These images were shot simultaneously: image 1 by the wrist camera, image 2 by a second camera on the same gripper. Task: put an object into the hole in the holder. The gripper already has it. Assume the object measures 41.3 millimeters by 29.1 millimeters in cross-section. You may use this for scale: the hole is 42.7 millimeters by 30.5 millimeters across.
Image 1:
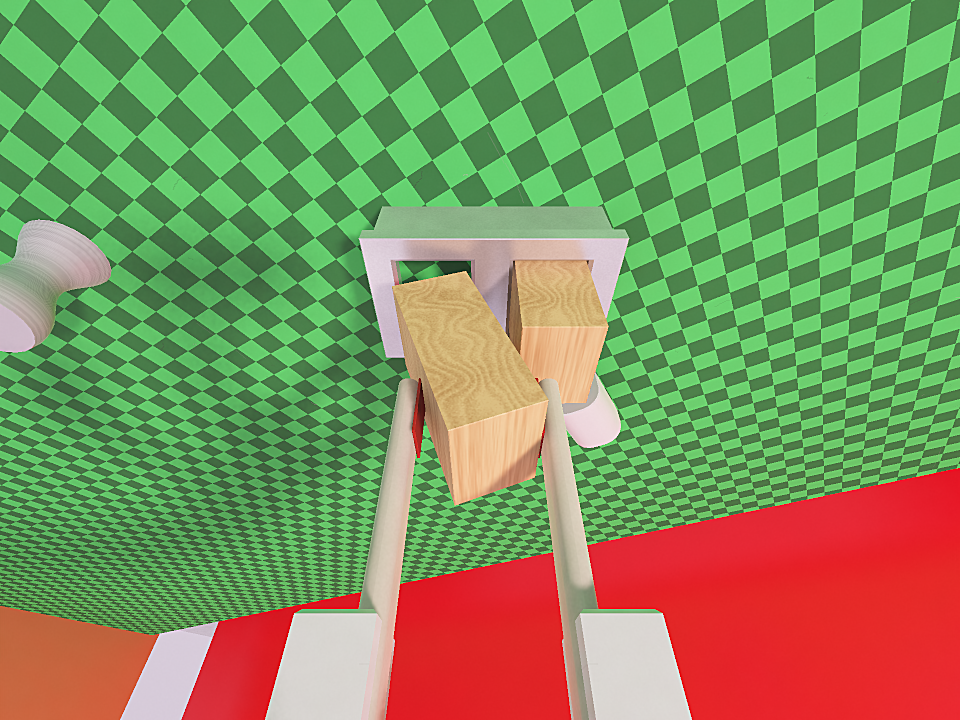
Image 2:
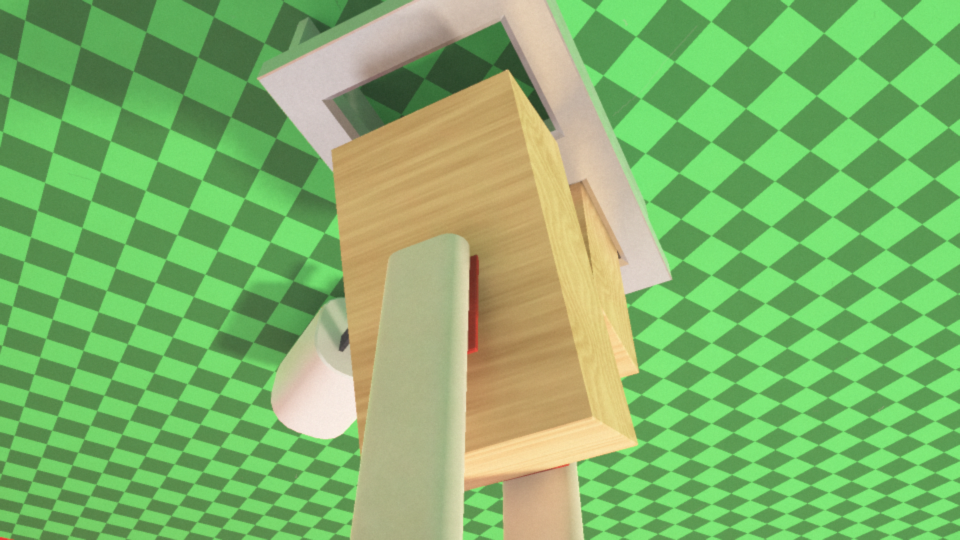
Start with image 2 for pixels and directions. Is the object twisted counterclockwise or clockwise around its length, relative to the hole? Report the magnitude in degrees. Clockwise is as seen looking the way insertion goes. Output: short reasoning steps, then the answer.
Across its leading end, its midline runs from (368, 179) to (534, 108)
Matched to the hole, that would run from (368, 180) to (534, 108)
So it's rolled about 0°
Answer: 0 degrees

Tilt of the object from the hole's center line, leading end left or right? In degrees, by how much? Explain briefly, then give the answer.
Leading end at (448, 145)
50 mm back along its center line: (487, 358)
If it were straight, that would be at (437, 317)
The difference has a component of 55.6 px right
At about 5.55 px/mm, that's 55.6 / 5.55 = 10.0 mm
Its tail end leans asin(10.0 / 50) = 12° that way, so its leading end points left
Answer: 12 degrees left

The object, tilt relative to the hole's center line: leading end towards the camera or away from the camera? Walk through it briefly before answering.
If it were straight, the object would be seen about 36° from end-on
It's seen about 54° from end-on
Its tail end leans 54 - 36 = 18° away from the camera, so its leading end points towards the camera
Answer: Towards

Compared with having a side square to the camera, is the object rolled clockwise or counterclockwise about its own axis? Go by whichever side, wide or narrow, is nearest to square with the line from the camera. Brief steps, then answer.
Across its leading end, its midline runs from (368, 179) to (534, 108)
Square to the camera, that would run from (355, 162) to (540, 128)
So it's rolled about 21° counterclockwise
Answer: Counterclockwise

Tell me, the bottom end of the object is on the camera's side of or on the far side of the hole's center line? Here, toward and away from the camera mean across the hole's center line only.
Camera's side
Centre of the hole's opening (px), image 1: (436, 305)
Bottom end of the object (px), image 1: (433, 320)
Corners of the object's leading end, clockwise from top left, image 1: (391, 285), (465, 270), (467, 348), (405, 364)
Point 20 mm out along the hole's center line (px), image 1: (433, 336)
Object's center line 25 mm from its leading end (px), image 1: (452, 359)
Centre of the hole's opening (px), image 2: (445, 118)
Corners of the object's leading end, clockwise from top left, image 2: (331, 149), (507, 68), (557, 142), (401, 206)
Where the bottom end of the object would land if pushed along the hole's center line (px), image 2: (450, 115)
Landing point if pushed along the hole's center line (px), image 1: (435, 302)

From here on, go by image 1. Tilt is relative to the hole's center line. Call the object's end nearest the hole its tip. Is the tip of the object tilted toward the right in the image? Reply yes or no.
no

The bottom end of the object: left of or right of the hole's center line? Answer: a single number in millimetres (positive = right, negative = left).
-0.6
